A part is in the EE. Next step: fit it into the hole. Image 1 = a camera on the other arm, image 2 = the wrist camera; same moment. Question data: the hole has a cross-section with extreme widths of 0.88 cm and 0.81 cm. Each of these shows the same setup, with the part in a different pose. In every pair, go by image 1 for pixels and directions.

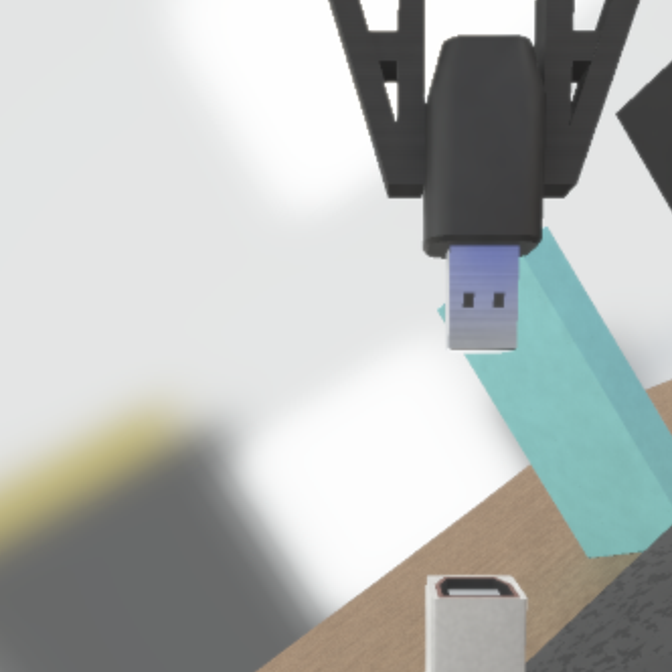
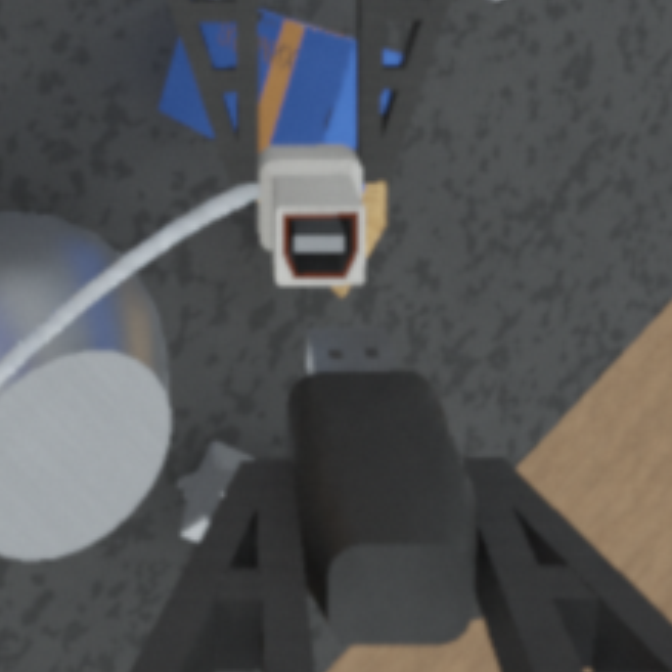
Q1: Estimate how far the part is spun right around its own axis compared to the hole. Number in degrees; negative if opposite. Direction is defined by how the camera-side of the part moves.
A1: 0
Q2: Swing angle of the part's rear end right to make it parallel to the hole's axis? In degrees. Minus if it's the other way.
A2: 0
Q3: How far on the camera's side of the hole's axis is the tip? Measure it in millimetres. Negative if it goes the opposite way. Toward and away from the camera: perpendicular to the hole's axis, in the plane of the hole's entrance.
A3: 0
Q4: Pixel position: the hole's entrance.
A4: (474, 586)
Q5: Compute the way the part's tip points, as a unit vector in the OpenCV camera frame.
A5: [0.00, 0.99, 0.13]
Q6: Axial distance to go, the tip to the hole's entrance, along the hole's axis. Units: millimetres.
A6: 30 mm

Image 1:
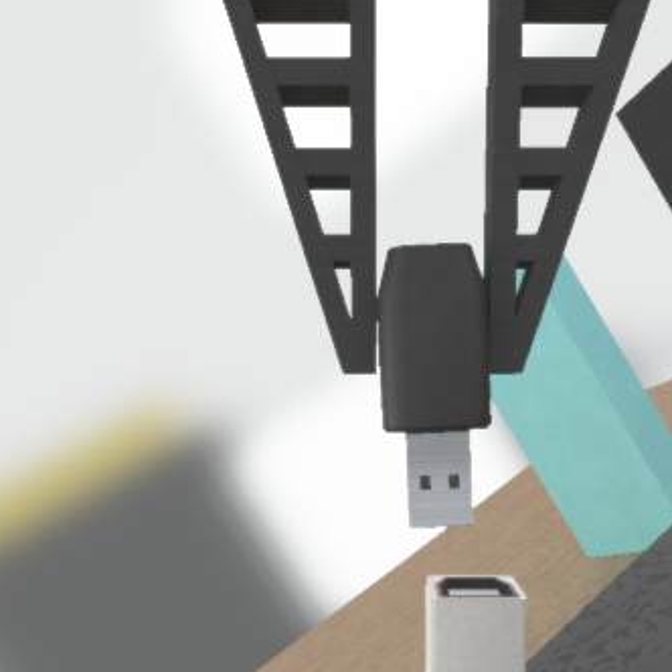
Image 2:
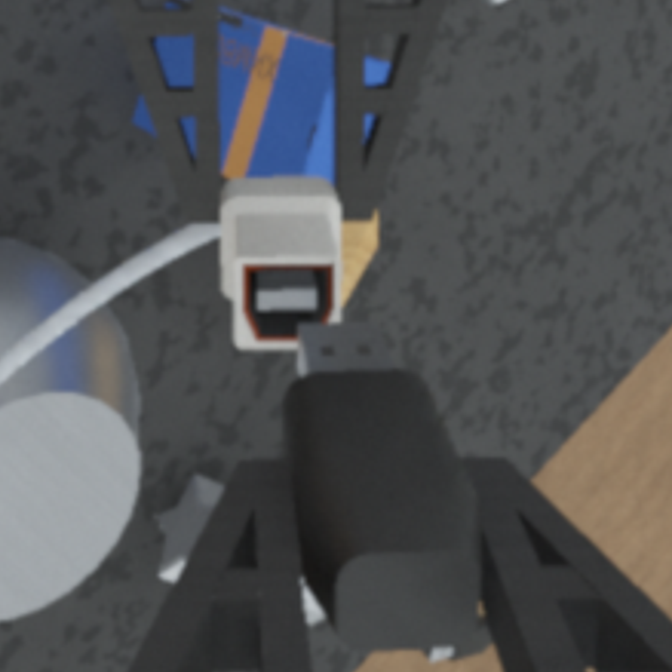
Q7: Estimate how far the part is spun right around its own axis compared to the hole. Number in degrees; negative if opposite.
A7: 0
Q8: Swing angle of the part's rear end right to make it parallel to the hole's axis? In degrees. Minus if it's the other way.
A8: 3
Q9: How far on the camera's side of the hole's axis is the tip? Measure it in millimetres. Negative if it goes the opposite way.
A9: -1
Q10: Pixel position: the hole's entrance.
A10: (474, 586)
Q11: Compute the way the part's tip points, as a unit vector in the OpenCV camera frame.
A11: [0.05, 0.99, 0.10]
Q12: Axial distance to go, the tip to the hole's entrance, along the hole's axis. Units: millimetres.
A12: 8 mm

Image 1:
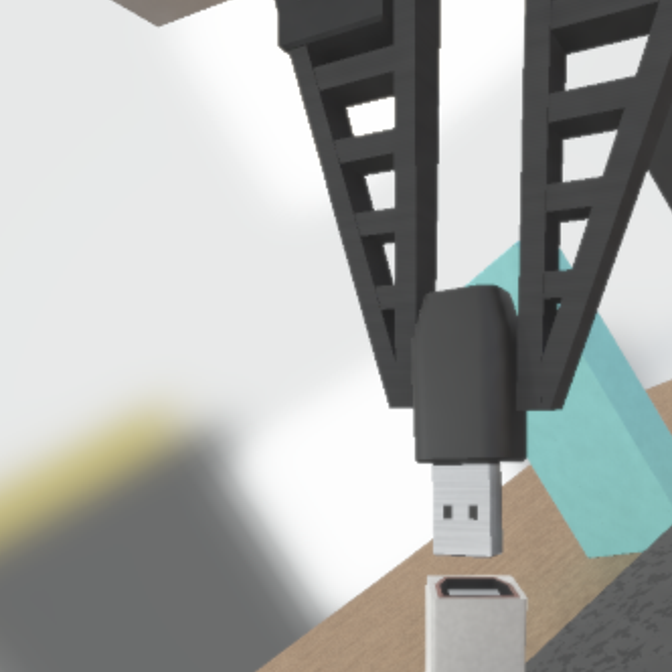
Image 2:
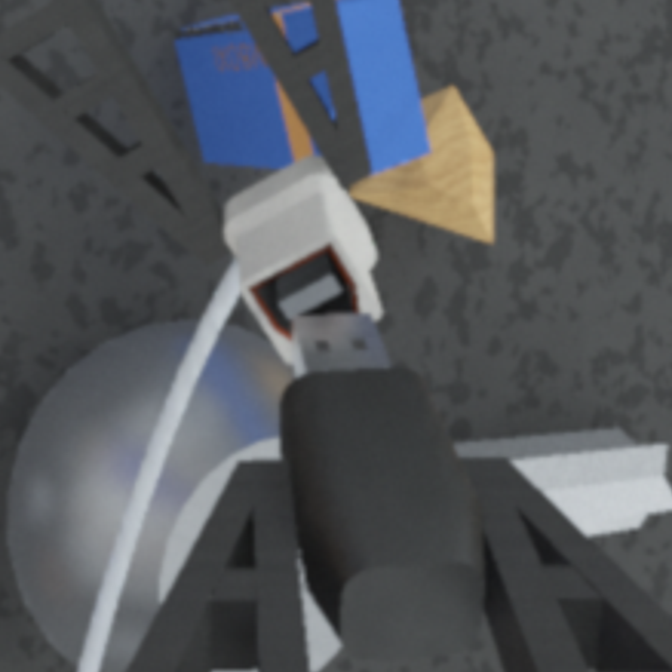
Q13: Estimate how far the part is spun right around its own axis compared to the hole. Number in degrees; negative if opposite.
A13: -30
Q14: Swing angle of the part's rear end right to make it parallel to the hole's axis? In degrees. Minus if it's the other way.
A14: 2
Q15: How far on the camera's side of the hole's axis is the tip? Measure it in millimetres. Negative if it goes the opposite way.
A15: -4
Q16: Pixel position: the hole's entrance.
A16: (474, 586)
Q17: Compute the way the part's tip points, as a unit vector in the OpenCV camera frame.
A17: [0.02, 1.00, 0.01]
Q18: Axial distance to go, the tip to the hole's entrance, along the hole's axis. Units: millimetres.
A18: 3 mm

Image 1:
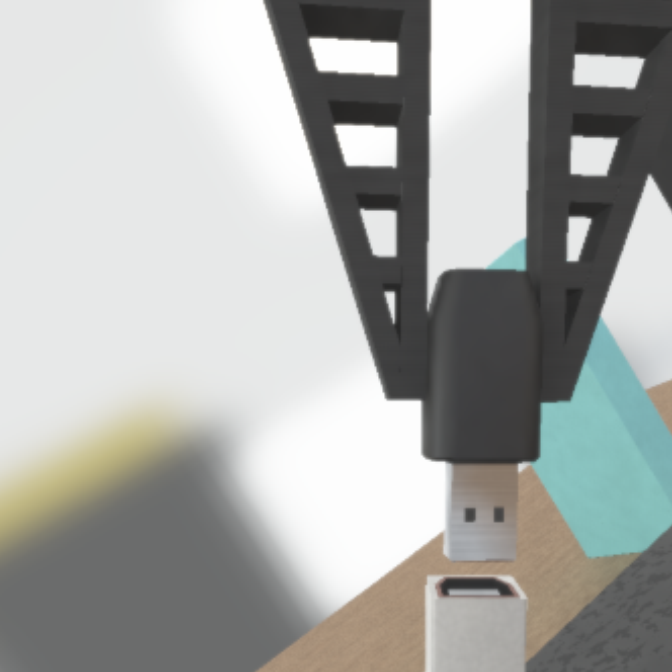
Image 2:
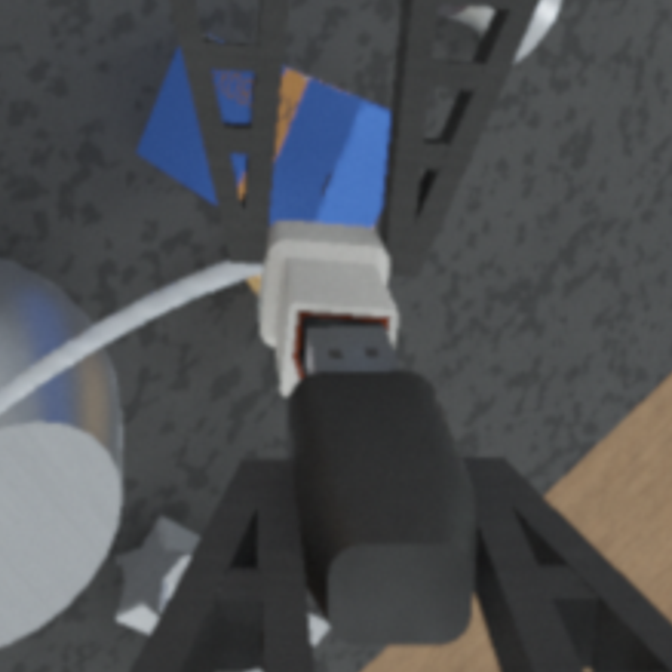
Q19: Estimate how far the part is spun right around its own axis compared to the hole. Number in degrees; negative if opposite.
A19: 6
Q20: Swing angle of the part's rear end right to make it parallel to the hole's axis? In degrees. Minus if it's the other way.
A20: 0
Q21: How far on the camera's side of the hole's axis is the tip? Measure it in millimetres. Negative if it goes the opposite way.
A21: 2
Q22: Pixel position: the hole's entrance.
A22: (474, 586)
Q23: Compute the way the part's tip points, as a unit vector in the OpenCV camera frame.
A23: [-0.01, 1.00, 0.09]
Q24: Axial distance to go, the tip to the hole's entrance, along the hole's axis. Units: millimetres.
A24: 4 mm
